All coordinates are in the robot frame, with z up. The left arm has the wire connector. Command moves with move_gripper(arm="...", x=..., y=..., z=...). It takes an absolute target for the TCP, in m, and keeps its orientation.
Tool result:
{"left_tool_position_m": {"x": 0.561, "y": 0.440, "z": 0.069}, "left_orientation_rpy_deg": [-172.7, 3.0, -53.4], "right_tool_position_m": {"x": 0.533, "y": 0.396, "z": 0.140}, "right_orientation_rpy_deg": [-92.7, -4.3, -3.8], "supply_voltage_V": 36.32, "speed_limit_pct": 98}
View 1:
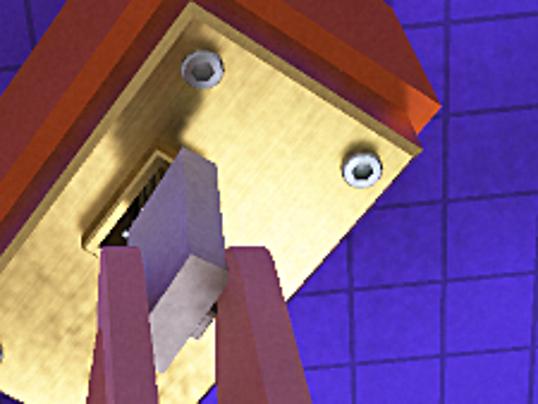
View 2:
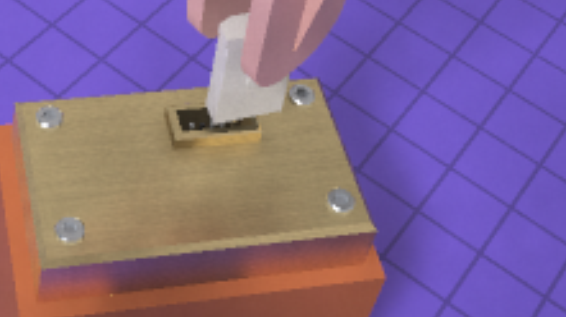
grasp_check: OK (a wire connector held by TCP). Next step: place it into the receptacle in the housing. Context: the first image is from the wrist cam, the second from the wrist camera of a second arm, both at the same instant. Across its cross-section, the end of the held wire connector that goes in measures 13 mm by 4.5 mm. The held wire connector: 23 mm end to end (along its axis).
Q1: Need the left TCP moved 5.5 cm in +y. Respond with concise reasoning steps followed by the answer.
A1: Now at {"x": 0.561, "y": 0.440, "z": 0.069}
Move by {"x": 0.000, "y": 0.055, "z": 0.000}
x: 0.561 + 0.000 = 0.561
y: 0.440 + 0.055 = 0.495
z: 0.069 + 0.000 = 0.069
Final answer: move_gripper(arm="left", x=0.561, y=0.495, z=0.069)
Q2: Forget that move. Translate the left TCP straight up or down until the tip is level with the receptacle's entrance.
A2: move_gripper(arm="left", x=0.561, y=0.440, z=0.067)
